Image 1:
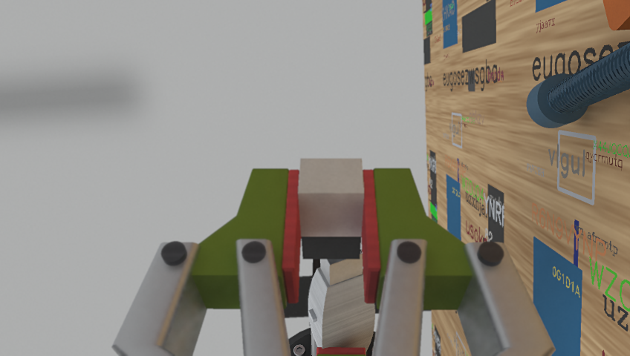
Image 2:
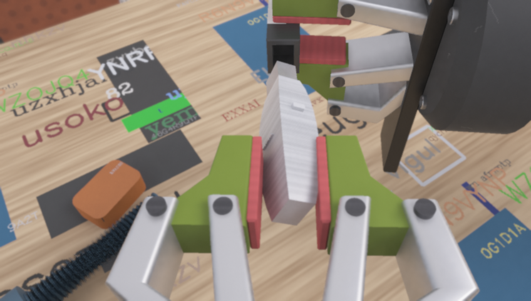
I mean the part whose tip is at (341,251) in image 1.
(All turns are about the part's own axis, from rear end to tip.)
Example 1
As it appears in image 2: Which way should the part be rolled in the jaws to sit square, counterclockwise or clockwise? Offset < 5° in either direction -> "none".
counterclockwise

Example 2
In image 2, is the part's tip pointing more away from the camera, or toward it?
away
